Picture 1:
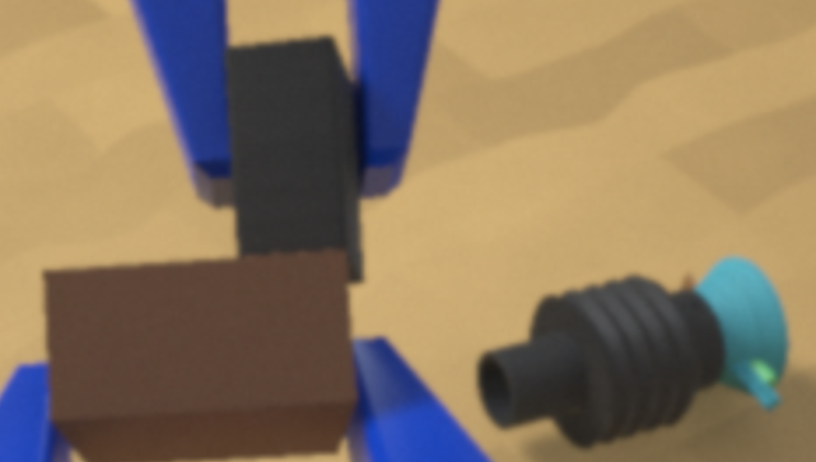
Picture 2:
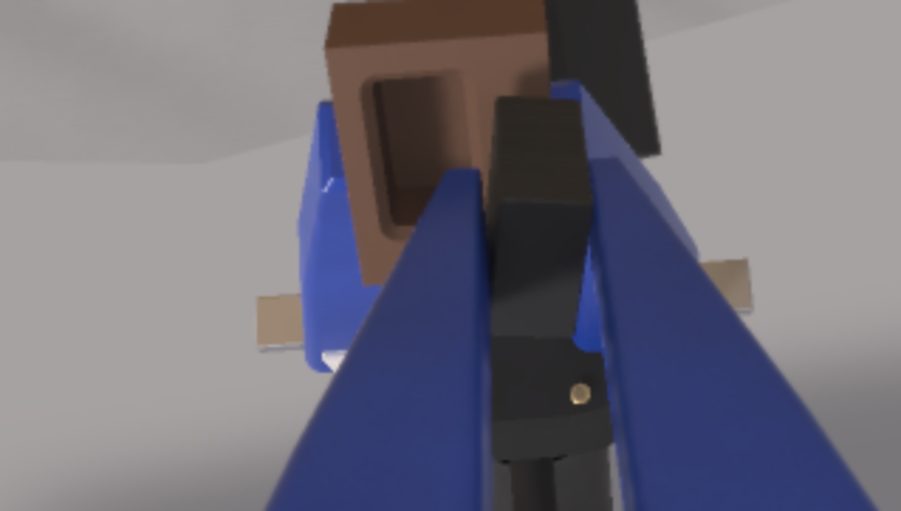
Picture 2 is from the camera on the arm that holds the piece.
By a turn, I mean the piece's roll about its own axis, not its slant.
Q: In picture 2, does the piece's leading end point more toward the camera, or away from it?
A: Away
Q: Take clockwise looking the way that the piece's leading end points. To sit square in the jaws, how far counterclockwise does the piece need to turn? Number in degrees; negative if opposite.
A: 8
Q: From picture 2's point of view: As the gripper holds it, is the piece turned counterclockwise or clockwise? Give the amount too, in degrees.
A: Clockwise, 8°
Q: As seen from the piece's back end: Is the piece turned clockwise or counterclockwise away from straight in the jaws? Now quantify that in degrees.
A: Clockwise, 8°
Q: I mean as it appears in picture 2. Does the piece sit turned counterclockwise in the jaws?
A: No
